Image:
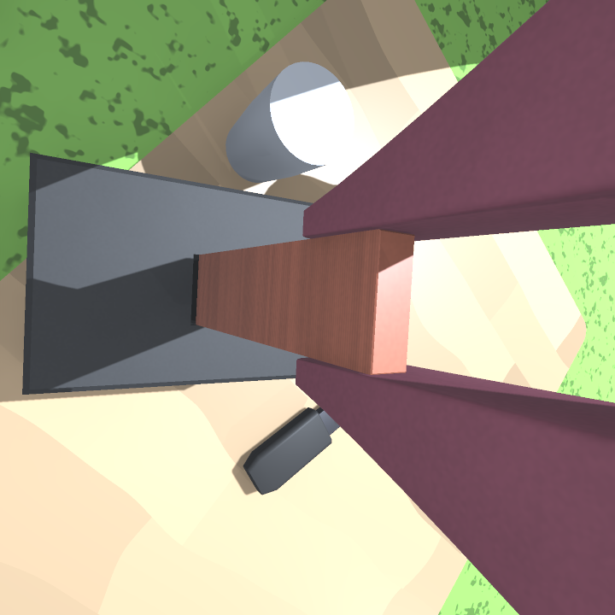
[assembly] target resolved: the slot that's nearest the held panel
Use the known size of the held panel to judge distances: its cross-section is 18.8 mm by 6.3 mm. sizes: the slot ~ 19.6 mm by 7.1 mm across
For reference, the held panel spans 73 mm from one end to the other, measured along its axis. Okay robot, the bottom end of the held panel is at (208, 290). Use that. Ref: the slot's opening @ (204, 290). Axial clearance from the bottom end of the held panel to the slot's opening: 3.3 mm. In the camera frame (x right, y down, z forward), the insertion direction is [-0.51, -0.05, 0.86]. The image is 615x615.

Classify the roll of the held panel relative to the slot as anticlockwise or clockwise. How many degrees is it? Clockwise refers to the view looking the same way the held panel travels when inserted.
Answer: 0°

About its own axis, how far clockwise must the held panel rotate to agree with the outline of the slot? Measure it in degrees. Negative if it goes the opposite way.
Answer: 0

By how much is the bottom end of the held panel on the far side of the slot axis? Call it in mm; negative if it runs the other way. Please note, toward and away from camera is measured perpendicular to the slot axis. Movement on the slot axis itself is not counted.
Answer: 0.0

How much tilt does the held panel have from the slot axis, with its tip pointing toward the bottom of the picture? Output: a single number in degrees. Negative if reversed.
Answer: -1

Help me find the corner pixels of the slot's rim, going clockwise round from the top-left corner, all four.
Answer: (193, 254), (218, 256), (215, 325), (190, 325)

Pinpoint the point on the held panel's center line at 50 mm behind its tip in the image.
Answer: (303, 297)

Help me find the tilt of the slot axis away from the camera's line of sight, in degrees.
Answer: 18°

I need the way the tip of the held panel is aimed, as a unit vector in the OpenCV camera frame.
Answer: [-0.52, -0.06, 0.85]

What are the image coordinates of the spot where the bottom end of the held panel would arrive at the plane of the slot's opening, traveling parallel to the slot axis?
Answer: (204, 290)

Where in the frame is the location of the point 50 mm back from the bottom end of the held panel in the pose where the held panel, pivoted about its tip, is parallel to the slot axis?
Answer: (301, 293)
